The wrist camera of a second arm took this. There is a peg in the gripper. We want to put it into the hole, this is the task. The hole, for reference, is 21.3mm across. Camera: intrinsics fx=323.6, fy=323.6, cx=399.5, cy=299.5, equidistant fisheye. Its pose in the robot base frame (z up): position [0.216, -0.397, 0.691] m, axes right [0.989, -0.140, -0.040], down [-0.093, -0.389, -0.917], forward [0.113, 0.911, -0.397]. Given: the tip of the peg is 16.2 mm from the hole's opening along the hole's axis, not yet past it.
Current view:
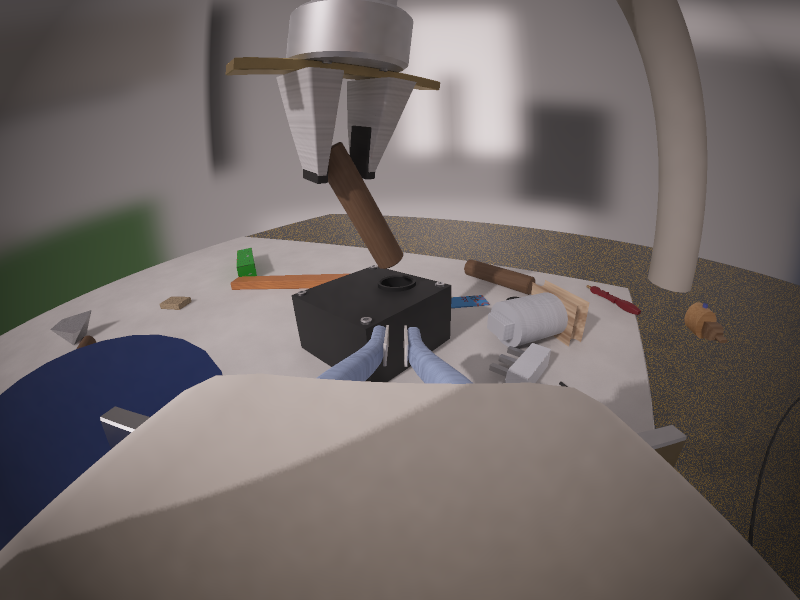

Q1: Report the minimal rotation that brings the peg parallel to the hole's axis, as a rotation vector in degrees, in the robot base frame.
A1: [-8, 25, 0]
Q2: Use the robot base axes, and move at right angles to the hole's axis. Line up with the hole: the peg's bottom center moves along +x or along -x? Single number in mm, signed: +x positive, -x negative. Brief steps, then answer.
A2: Move right ≈ 2.8 mm, along [0.99, -0.11, 0.00]
Move to the far side ≈ 6.8 mm, along [0.11, 0.99, 0.00]
x: 2.8 × 0.99 + 6.8 × 0.11 = 3.5 mm
So: 3.5
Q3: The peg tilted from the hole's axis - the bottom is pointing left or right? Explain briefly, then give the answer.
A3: Bottom at [391, 261]
50 mm back along its center line: [353, 194]
If it were straight, that would be at [387, 182]
The difference has a component of 34.0 px left
At about 1.68 px/mm, that's 34.0 / 1.68 = 20.2 mm
Its tail end leans asin(20.2 / 50) = 24° that way, so its bottom points right
So: Right
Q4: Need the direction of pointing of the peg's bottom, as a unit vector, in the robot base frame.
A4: [0.42, 0.13, -0.90]
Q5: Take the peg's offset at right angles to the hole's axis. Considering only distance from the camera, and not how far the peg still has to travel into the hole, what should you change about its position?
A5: Move it farther from the camera
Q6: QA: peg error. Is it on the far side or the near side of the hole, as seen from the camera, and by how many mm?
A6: Near side, 6.8 mm
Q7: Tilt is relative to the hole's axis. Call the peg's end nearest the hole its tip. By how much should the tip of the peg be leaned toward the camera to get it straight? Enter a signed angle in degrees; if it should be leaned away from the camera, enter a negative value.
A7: 11°
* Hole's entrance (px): [396, 280]
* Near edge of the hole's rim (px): [397, 286]
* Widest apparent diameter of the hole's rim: 31 px
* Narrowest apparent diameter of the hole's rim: 11 px
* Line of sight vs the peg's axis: 65°
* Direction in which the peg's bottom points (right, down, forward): [0.43, 0.73, 0.52]
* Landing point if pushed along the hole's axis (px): [392, 284]
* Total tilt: 26°
